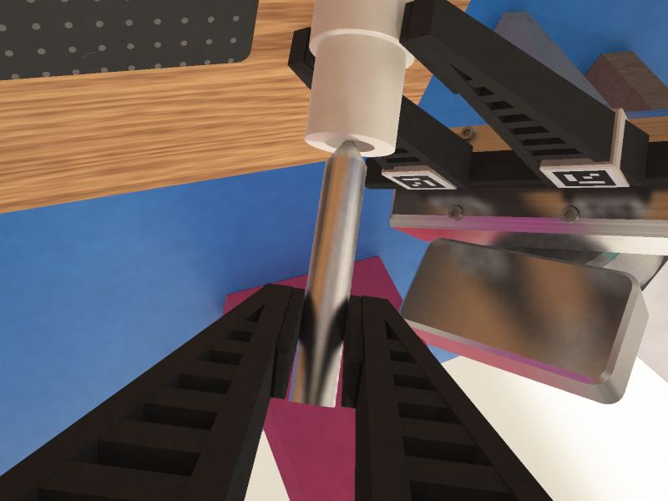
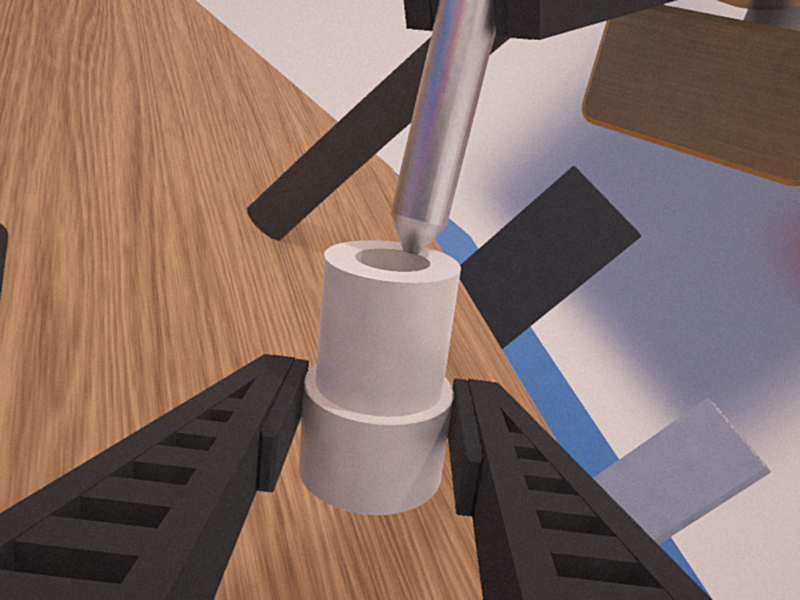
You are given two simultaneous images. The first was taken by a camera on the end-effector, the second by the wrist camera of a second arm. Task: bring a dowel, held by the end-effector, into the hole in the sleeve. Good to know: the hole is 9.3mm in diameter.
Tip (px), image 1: (349, 142)
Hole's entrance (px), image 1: (349, 145)
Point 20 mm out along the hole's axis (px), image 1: (335, 253)
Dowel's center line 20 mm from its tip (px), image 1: (333, 250)
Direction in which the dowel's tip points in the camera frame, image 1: [0.14, -0.96, 0.25]
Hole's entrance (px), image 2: (392, 259)
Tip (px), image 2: (410, 252)
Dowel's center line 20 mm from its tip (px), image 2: (449, 92)
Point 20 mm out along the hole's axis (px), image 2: (411, 89)
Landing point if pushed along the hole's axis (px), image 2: (410, 255)
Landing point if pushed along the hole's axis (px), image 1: (349, 140)

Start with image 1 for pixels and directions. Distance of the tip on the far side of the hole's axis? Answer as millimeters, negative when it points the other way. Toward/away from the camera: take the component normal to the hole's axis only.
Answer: -3.4

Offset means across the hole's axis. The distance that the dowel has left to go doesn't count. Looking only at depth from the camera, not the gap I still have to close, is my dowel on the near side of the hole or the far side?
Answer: It's on the near side.

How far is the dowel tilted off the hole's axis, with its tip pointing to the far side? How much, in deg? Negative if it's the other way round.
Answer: 12

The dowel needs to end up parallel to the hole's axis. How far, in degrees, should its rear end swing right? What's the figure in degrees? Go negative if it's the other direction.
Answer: 1

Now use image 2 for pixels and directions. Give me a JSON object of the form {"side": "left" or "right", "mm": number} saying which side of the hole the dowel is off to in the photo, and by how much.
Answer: {"side": "right", "mm": 2.1}

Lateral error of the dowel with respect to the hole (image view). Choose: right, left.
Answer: Right
